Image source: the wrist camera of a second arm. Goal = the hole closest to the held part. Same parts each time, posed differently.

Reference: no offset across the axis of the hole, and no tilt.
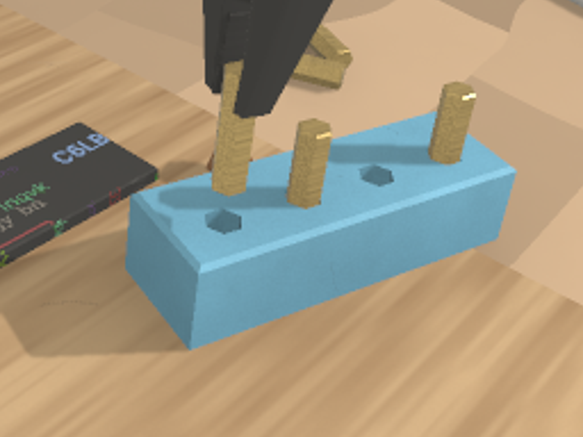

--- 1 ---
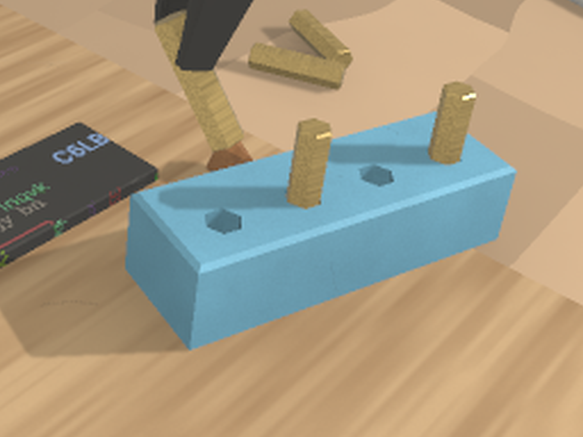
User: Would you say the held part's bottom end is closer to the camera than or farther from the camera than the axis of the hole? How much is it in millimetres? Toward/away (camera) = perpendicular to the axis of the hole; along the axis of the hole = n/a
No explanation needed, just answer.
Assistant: 0.8 mm closer

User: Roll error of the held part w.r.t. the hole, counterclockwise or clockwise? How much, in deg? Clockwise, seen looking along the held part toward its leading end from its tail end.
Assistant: 3.2 deg counterclockwise

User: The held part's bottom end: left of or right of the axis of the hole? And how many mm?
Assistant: 1.1 mm left

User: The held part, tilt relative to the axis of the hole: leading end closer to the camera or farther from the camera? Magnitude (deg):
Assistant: 13.7 deg closer
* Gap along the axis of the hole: 23.0 mm

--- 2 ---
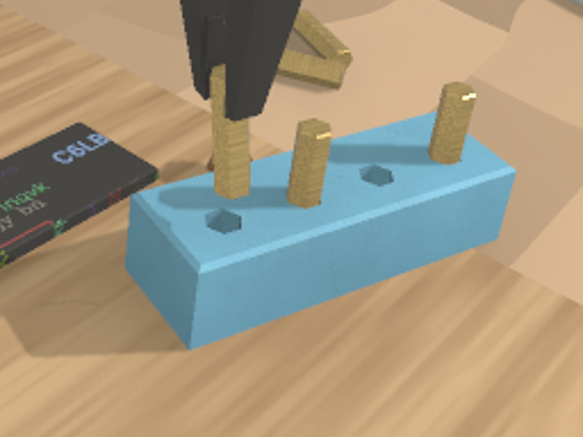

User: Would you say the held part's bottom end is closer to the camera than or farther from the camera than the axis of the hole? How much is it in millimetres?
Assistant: 1.5 mm closer

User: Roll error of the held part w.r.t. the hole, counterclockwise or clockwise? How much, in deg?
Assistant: 7.9 deg clockwise

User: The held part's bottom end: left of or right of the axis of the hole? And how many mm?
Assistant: 1.2 mm right

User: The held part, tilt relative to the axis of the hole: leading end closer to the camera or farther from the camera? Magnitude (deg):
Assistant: 0.8 deg farther
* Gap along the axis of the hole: 10.6 mm

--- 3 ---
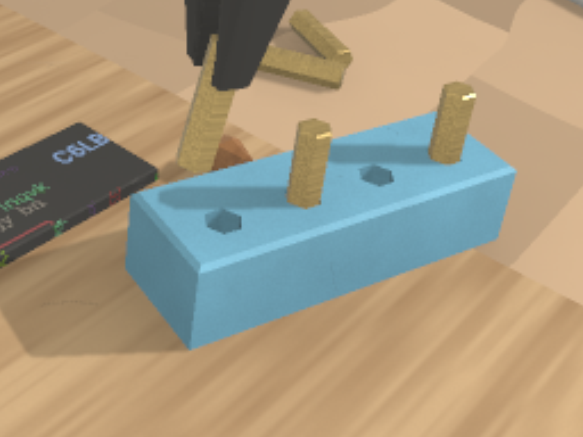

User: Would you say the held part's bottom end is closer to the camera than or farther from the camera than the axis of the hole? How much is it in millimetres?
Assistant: 2.9 mm closer

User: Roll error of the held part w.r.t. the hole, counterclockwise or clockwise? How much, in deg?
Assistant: 1.3 deg counterclockwise

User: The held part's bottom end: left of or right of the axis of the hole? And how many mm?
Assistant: 8.7 mm left

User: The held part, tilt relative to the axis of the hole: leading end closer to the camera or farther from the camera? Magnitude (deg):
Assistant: 5.8 deg closer
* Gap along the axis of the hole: 17.4 mm

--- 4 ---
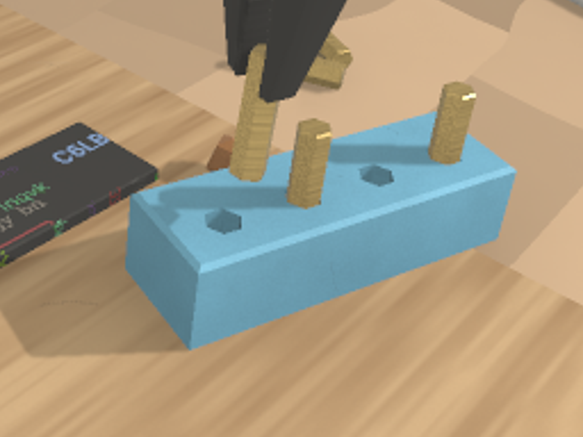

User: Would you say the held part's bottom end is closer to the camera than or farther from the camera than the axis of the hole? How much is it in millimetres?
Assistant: 3.3 mm farther

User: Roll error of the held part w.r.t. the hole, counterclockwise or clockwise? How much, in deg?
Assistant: 18.7 deg clockwise

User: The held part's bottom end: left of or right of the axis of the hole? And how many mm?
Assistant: 4.0 mm right

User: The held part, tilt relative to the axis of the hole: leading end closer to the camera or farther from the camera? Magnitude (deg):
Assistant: 6.0 deg closer
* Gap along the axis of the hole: 12.3 mm

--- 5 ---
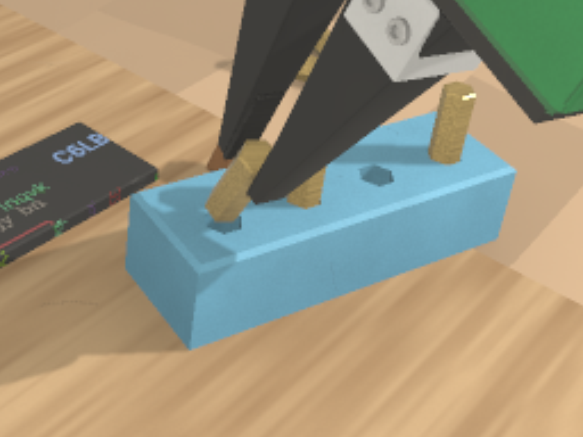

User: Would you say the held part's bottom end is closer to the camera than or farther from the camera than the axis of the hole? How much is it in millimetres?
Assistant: 1.6 mm farther

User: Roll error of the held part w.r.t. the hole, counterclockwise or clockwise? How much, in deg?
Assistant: 18.9 deg clockwise

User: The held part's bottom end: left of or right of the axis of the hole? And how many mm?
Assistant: 0.7 mm left

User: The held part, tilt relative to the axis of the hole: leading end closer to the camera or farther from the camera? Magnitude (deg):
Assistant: 31.6 deg farther
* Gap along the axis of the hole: 3.1 mm
